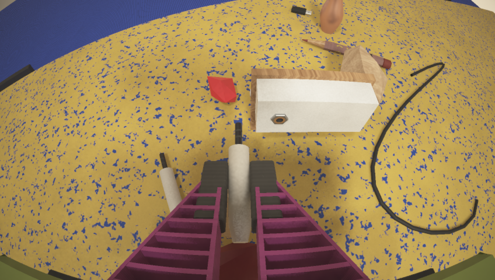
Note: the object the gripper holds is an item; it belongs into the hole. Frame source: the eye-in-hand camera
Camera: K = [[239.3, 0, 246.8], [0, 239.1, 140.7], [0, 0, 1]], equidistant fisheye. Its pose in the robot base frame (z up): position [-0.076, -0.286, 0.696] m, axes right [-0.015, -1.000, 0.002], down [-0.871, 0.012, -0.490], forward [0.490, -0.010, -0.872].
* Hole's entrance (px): (279, 120)
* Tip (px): (238, 123)
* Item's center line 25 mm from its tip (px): (239, 171)
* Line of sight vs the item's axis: 56°
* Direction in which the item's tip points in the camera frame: [-0.03, -0.87, 0.49]
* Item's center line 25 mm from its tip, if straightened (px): (238, 171)
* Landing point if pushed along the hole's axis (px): (238, 106)

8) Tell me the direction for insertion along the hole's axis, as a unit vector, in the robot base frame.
[1.00, 0.00, 0.00]

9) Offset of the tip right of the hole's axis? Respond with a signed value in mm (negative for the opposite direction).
-21

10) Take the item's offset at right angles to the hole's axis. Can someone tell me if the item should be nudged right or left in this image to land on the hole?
It should be nudged right.

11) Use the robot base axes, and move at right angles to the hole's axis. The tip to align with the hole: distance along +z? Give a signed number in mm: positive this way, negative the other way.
-13

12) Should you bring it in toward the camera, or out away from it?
Out away from it

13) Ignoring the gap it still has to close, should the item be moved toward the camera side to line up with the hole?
No

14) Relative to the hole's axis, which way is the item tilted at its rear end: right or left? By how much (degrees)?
1° right

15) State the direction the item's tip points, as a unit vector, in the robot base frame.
[1.00, 0.01, 0.00]
